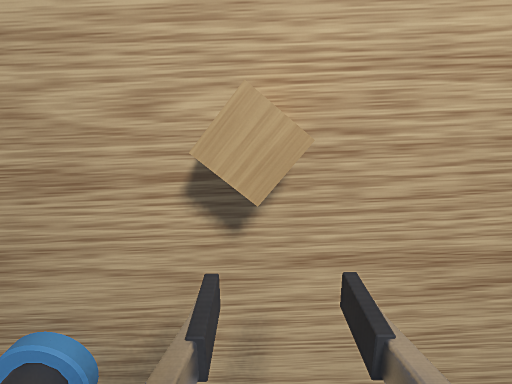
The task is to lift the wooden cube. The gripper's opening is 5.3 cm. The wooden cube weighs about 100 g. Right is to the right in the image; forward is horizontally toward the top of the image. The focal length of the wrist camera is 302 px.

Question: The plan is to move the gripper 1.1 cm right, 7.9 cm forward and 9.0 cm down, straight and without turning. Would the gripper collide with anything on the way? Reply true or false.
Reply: true

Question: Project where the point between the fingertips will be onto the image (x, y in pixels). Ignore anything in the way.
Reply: [288, 105]

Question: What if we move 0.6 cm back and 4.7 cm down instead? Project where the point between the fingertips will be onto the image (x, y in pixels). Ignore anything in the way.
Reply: [273, 253]

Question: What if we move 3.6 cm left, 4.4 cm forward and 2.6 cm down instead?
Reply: [203, 178]

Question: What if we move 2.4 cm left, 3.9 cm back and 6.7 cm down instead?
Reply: [236, 283]

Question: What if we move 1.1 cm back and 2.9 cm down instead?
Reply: [275, 277]
